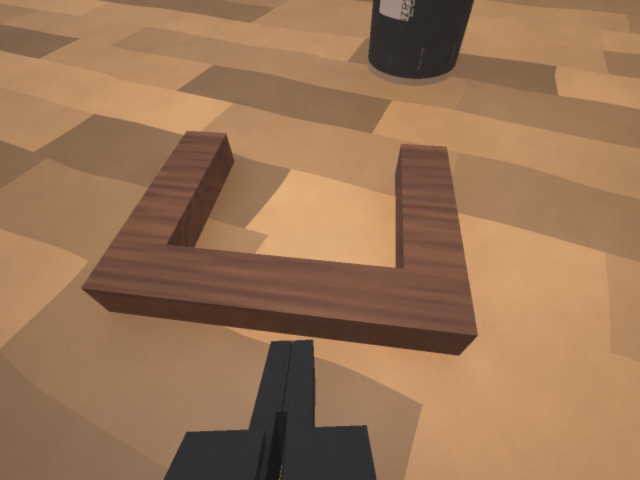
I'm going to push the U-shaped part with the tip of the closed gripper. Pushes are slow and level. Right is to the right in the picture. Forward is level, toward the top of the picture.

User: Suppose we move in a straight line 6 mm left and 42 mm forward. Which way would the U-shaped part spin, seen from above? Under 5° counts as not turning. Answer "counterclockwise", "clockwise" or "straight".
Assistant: straight

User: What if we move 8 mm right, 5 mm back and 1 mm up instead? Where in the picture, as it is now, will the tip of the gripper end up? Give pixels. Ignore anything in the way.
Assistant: [319, 379]

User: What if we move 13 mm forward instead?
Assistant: [295, 322]

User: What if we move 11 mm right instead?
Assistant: [327, 361]
